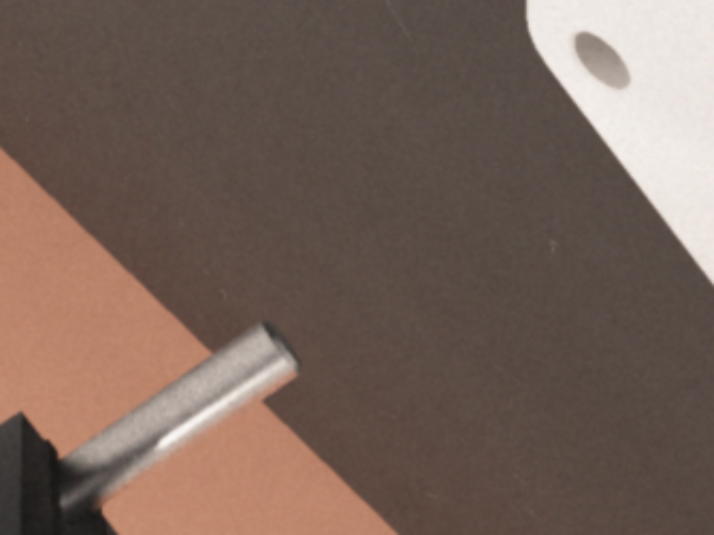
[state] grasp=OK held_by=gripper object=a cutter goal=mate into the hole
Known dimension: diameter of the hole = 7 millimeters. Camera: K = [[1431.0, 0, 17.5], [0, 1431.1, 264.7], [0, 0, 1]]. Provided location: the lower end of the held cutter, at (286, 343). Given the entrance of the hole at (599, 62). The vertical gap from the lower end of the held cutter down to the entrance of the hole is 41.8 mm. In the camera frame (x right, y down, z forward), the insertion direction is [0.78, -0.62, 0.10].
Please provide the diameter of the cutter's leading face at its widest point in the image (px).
53 px
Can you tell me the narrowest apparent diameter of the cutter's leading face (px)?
6 px
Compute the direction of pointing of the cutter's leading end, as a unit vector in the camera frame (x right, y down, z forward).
[0.78, -0.57, -0.24]
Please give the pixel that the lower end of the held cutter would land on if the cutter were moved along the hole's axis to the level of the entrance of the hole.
(622, 64)
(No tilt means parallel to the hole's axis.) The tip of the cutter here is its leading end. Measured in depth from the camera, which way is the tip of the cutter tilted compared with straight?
Toward the camera
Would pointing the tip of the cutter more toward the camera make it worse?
Yes
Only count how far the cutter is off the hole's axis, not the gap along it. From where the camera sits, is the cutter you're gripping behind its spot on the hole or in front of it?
In front
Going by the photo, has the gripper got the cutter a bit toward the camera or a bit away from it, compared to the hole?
A bit toward the camera, 3.0 mm.
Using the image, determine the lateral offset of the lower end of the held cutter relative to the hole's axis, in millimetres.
3.4 mm
